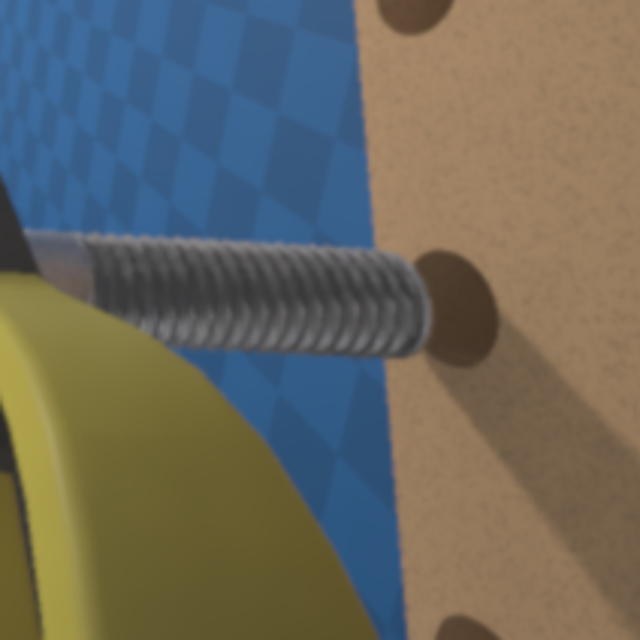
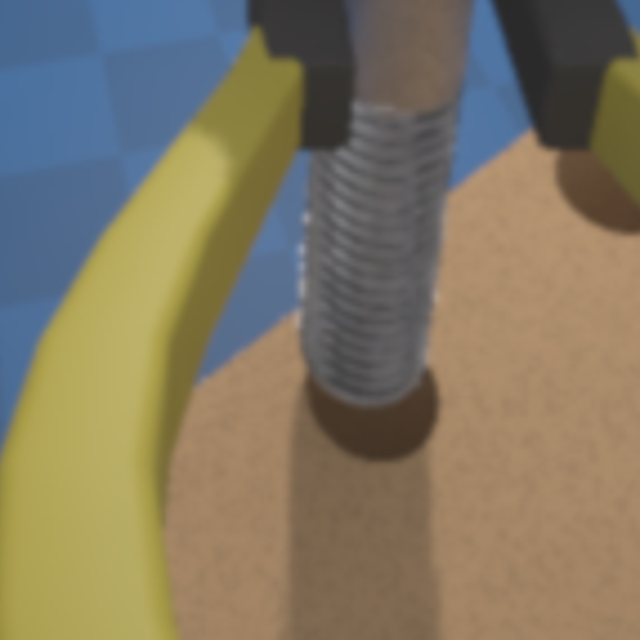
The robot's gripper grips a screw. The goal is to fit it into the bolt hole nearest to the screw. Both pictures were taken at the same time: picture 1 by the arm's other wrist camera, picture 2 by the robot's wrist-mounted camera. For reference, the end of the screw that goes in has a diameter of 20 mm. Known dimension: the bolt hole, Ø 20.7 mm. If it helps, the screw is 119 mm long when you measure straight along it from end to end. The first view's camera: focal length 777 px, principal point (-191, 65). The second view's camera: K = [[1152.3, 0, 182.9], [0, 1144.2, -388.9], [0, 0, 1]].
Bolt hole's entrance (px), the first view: (447, 307)
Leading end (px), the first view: (393, 304)
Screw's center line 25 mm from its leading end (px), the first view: (260, 296)
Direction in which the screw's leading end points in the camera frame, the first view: [1.00, 0.06, 0.02]
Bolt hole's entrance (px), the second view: (372, 390)
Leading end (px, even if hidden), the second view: (361, 343)
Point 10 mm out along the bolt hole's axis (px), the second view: (376, 349)
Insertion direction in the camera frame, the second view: [0.00, 0.90, 0.43]
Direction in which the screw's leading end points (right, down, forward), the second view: [0.00, 0.91, 0.42]
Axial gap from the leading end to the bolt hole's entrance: 8 mm
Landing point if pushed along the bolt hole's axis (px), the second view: (358, 374)
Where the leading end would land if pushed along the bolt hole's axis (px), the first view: (434, 306)
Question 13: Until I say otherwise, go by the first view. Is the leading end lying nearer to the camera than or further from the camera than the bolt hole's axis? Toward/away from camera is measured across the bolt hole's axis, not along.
Further
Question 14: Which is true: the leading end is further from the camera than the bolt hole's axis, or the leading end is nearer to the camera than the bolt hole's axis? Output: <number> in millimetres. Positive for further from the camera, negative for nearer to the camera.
3
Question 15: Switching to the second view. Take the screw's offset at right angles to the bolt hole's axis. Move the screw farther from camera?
No
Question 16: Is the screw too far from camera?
Yes
